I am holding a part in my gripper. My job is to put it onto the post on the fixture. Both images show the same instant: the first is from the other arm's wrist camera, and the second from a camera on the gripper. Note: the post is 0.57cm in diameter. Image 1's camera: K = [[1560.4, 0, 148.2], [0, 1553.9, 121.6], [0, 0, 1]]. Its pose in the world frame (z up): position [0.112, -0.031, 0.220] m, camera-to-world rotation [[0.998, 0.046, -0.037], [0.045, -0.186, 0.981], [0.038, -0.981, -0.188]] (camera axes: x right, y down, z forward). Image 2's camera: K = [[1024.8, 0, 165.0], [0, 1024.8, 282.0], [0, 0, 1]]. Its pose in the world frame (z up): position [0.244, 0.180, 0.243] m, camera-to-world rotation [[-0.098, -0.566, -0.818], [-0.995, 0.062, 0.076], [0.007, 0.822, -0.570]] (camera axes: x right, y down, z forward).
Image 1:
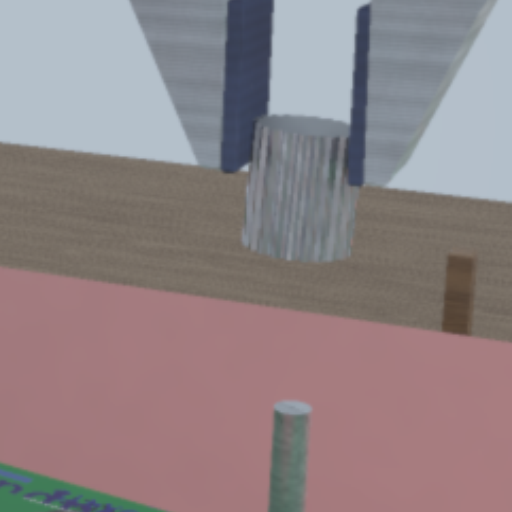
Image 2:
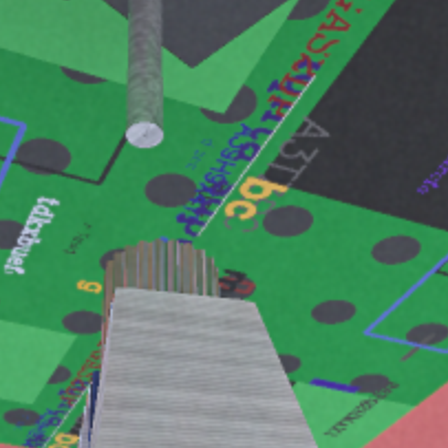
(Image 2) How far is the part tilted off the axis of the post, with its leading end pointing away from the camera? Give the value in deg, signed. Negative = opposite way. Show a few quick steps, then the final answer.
If it were straight, the part would be seen about 55° from end-on
It's seen about 52° from end-on
Its rear end leans 55 - 52 = 3° toward the camera, so its leading end points away from the camera
Answer: 3
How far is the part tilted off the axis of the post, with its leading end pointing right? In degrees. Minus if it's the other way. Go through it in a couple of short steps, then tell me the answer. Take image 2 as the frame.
Leading end at [161, 275]
10 mm back along its center line: [161, 333]
If it were straight, that would be at [161, 335]
The difference has a component of 0.5 px left
At about 7.41 px/mm, that's 0.5 / 7.41 = 0.1 mm
Its rear end leans asin(0.1 / 10) = 1° that way, so its leading end points right
Answer: 1
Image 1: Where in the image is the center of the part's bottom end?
[296, 246]
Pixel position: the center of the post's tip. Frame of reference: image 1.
[292, 407]
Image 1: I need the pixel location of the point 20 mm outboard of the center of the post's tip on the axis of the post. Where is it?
[300, 280]
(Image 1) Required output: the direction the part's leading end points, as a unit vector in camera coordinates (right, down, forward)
[-0.09, 0.98, 0.19]
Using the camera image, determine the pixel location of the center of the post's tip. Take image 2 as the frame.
[144, 135]
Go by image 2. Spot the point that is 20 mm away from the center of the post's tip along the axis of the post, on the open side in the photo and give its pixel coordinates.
[144, 238]
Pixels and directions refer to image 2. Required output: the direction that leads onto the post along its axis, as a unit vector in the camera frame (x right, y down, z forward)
[-0.01, -0.82, 0.57]
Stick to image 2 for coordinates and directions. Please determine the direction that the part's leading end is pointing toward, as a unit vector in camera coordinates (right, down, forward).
[0.00, -0.79, 0.61]
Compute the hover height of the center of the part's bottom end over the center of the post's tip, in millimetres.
25.9 mm
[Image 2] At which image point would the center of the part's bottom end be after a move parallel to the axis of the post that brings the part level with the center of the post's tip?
[160, 138]
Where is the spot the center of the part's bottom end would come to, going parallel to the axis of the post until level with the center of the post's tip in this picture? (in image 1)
[286, 413]
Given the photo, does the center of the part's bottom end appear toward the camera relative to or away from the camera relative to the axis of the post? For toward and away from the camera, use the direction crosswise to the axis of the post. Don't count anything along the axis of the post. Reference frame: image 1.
Toward
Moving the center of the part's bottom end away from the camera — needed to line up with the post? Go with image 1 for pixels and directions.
Yes
